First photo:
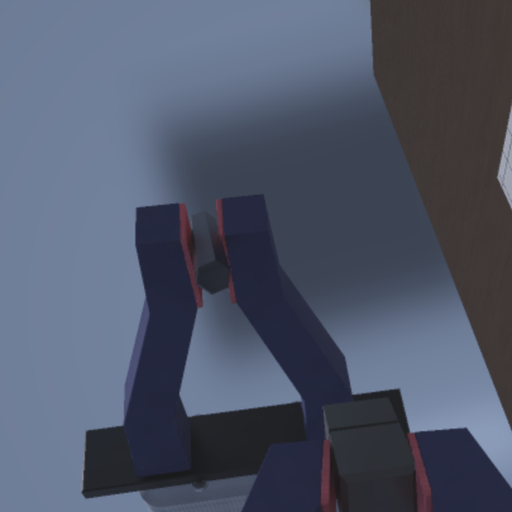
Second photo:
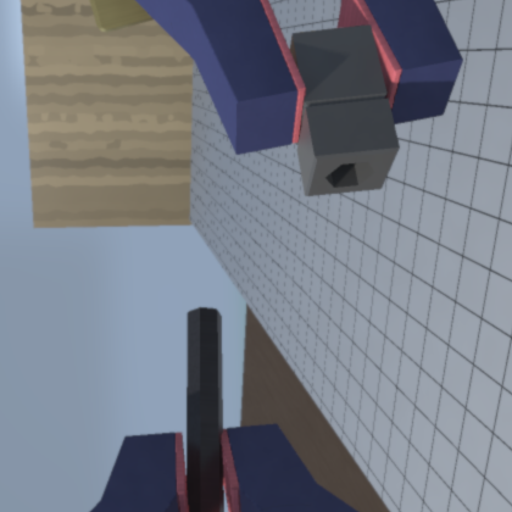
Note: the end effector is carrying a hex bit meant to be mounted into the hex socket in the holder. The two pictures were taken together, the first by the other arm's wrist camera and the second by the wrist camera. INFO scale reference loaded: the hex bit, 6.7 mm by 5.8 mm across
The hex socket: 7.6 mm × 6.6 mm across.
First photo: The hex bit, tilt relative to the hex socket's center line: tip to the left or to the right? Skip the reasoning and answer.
Right
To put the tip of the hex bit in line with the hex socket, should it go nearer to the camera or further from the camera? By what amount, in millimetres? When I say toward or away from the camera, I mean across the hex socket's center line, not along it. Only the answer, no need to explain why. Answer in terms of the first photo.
30.2 mm further
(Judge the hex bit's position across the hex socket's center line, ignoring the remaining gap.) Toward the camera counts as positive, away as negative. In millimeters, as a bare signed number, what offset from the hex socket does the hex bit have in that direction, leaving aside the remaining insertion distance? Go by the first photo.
30.2
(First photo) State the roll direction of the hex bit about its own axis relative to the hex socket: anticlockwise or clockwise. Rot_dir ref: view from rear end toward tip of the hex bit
Clockwise
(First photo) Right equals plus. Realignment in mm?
21.8 mm
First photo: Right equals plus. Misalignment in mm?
-21.8 mm
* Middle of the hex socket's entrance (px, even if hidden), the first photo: (357, 426)
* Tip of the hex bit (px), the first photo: (213, 278)
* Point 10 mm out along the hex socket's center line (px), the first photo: (349, 401)
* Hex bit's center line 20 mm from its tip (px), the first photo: (208, 250)
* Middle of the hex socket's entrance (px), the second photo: (350, 175)
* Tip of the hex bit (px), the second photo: (204, 312)
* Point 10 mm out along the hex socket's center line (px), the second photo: (362, 234)
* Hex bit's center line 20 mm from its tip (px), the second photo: (204, 418)
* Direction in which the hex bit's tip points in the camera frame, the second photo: [0.02, -0.93, 0.37]
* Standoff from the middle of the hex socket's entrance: 8.9 mm
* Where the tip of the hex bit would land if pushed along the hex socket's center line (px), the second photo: (200, 269)
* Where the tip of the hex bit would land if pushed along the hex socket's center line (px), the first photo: (212, 294)
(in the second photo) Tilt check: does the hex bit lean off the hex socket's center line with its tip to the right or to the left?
Right
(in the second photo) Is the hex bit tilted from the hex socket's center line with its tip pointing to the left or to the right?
Right
